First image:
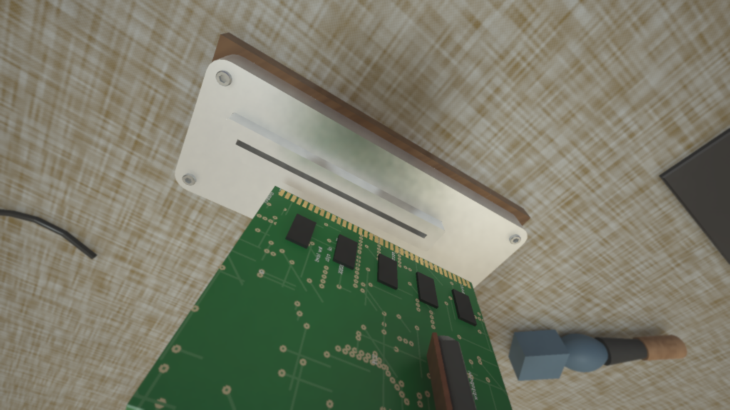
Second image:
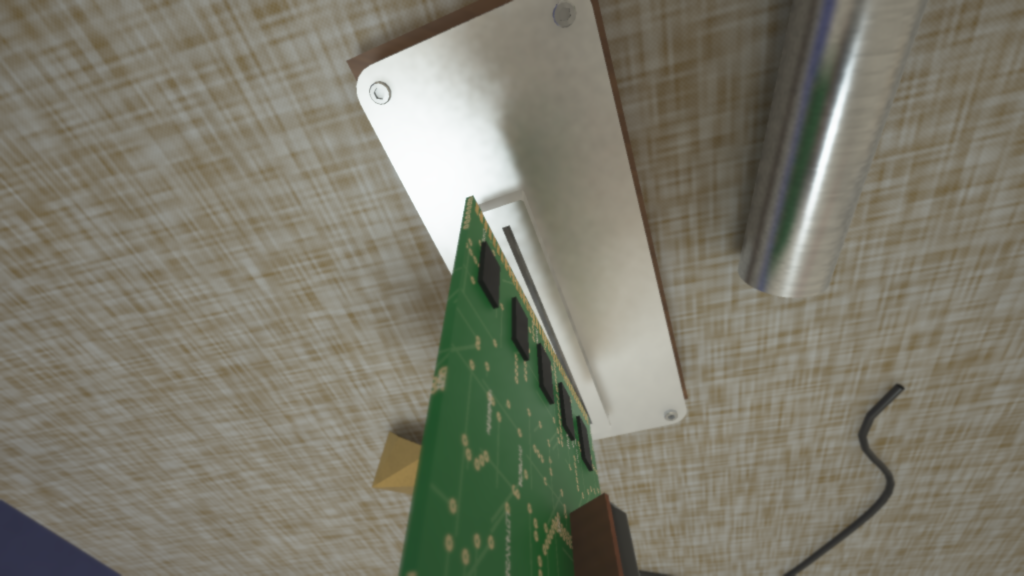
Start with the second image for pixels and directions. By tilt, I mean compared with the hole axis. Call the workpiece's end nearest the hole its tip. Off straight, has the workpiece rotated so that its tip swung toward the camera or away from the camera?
Toward the camera

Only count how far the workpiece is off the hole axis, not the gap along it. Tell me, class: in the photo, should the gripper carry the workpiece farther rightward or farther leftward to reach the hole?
It should carry it farther rightward.

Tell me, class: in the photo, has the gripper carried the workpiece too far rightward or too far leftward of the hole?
It has carried it too far leftward.

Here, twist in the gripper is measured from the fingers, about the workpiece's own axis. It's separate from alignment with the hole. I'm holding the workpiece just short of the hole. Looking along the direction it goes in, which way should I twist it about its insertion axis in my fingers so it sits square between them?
Counterclockwise

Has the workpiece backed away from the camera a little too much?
No

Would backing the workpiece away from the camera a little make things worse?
No

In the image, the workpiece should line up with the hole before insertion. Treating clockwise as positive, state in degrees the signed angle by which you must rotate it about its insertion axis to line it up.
+2°
